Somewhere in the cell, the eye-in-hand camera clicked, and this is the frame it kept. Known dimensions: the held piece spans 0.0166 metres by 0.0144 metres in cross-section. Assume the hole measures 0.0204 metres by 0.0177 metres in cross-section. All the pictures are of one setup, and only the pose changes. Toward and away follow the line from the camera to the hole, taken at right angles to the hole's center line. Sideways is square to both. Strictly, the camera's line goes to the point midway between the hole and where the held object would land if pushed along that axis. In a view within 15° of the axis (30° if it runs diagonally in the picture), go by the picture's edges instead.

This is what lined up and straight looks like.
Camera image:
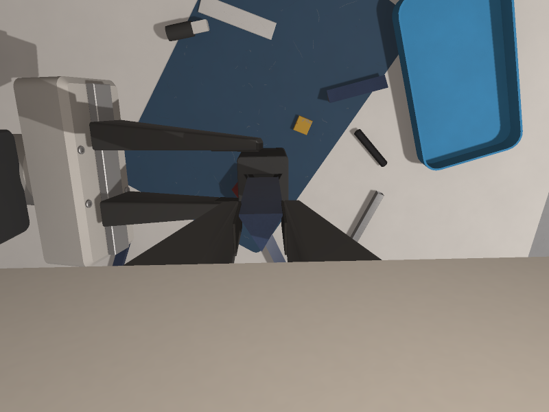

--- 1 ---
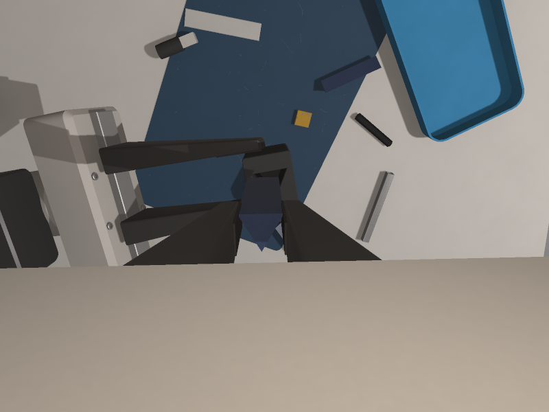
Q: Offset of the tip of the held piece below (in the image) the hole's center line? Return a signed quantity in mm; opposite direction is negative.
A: 0

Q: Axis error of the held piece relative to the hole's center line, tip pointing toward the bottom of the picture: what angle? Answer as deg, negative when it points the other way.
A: 0.0

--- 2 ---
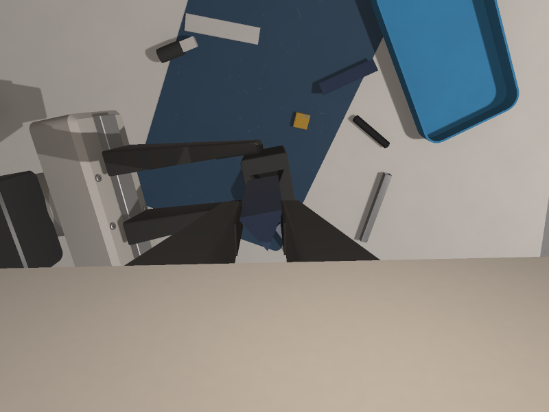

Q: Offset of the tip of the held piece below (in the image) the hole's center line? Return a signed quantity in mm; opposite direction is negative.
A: -1

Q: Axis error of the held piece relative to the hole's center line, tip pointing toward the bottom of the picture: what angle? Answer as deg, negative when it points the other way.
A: 0.0

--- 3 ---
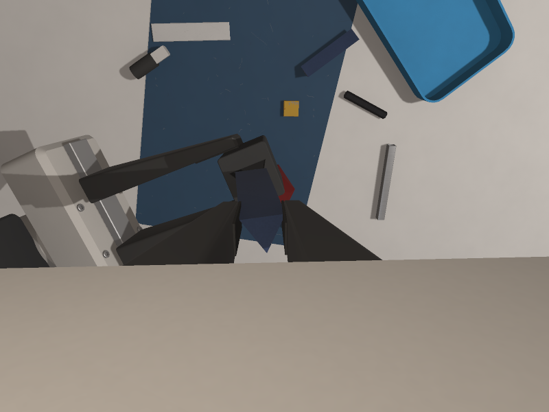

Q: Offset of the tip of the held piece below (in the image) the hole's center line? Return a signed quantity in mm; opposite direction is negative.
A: 1

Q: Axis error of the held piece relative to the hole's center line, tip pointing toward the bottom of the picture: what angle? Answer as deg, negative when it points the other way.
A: -4.1

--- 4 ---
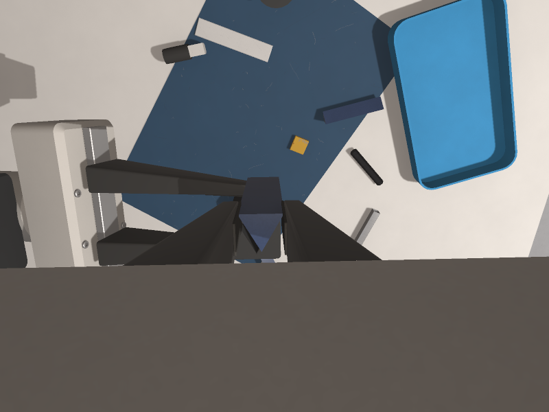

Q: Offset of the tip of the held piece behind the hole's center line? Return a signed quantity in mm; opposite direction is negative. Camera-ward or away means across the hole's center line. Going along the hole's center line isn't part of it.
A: -27

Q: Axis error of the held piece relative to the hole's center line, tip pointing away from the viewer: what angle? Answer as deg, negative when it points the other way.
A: 0.2

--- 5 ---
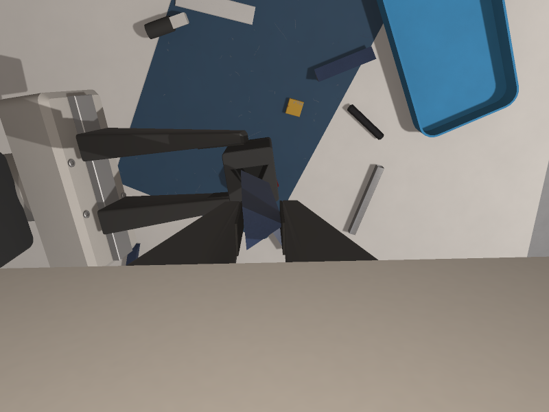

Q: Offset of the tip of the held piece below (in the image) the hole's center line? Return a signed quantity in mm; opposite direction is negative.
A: 2

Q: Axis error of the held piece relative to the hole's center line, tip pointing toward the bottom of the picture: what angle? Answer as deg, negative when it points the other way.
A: 1.5

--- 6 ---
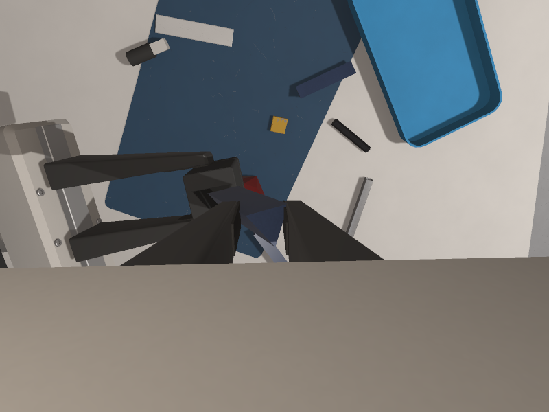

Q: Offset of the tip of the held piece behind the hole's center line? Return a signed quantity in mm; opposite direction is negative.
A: -5

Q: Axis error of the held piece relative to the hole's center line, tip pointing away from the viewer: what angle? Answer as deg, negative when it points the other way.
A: 14.5

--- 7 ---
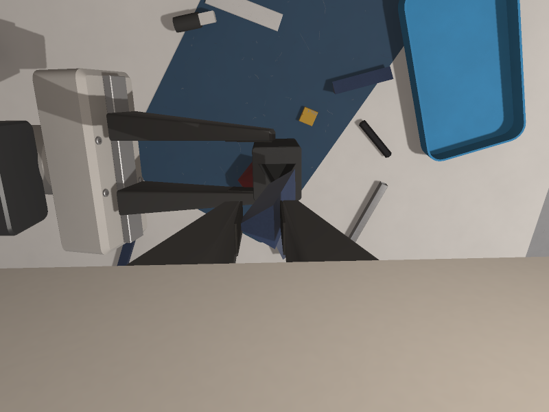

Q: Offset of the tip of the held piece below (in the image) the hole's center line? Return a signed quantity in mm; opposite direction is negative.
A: 3

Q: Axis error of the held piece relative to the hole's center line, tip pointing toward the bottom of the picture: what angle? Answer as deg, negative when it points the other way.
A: 0.1
